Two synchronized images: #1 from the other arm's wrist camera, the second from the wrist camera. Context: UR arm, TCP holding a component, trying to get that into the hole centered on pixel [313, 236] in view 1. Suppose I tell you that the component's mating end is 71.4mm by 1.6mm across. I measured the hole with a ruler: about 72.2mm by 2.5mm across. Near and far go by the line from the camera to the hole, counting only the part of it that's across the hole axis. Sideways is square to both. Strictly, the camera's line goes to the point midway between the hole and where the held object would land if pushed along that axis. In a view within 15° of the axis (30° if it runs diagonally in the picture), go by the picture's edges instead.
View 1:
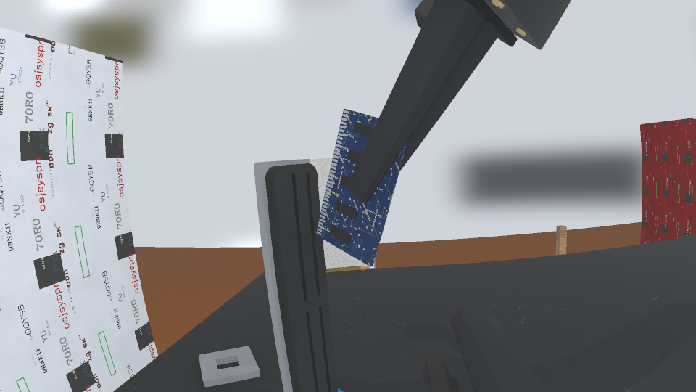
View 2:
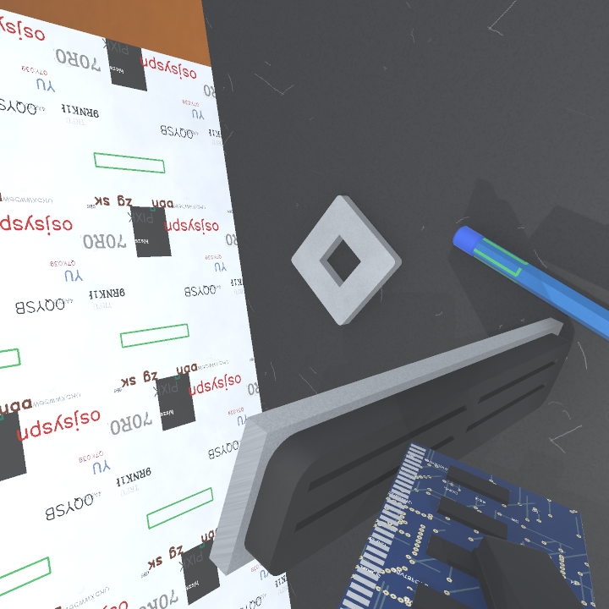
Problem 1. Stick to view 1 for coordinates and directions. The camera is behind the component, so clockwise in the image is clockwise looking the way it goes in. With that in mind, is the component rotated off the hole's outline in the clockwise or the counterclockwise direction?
It's rotated off in the clockwise direction.
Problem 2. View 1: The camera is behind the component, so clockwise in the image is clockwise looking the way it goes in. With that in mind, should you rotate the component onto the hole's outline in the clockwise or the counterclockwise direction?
Rotate it in the counterclockwise direction.
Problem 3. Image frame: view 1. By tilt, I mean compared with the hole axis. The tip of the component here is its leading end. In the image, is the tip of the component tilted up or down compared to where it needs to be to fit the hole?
up
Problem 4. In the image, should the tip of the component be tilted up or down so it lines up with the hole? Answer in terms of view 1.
down
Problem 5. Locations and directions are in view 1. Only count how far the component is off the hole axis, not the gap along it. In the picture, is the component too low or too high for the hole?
It's too high in the picture.
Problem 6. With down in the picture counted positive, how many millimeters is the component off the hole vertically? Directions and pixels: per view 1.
-34.3 mm
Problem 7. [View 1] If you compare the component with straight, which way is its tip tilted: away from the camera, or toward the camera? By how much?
Toward the camera, 4.6 degrees
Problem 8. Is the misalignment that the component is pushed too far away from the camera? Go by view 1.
No
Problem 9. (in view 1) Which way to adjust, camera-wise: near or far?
Far.
